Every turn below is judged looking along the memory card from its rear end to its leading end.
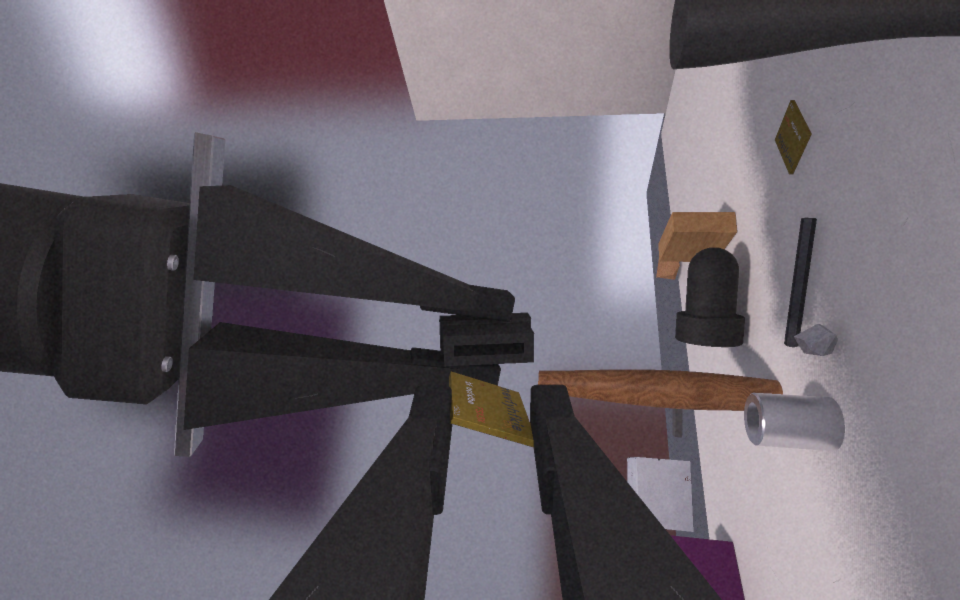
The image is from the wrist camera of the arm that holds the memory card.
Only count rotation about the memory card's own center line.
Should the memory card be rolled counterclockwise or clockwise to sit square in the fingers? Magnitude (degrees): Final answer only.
21 degrees counterclockwise
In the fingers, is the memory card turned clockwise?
Yes
